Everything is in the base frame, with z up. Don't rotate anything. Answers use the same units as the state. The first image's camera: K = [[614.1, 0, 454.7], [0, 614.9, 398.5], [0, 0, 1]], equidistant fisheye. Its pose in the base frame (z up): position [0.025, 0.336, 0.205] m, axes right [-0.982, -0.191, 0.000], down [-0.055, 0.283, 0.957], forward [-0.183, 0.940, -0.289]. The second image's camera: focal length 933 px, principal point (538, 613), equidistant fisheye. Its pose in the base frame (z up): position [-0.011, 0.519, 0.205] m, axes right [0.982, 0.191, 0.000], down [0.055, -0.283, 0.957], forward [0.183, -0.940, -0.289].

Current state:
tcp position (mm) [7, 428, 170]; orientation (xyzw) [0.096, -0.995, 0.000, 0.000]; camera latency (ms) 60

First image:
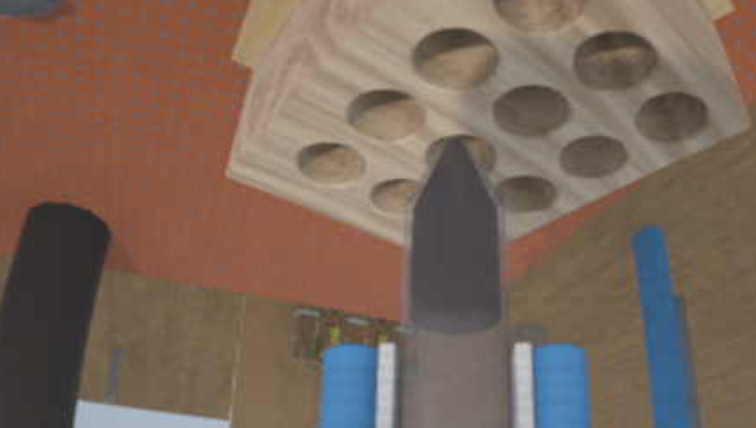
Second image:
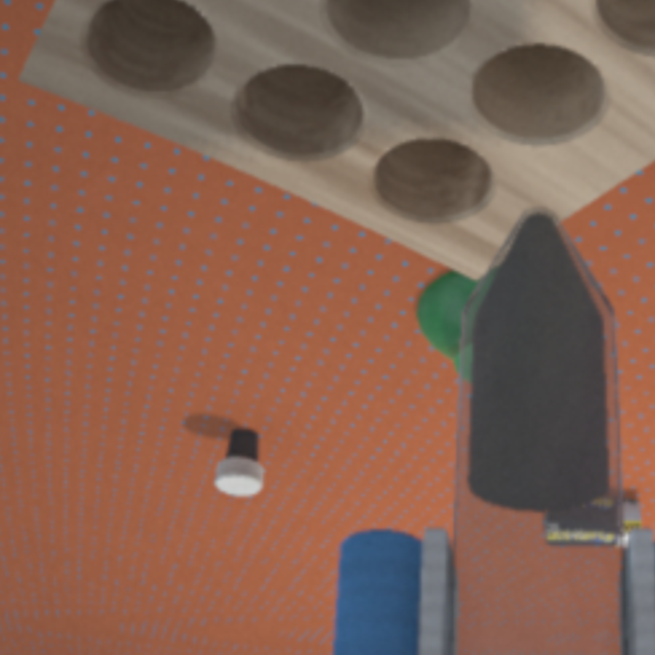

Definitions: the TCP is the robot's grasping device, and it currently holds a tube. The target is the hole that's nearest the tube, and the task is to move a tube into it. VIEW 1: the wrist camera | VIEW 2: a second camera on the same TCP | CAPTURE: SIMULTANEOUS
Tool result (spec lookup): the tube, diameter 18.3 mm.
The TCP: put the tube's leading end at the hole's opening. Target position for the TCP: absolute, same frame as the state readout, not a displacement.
[7, 428, 146]
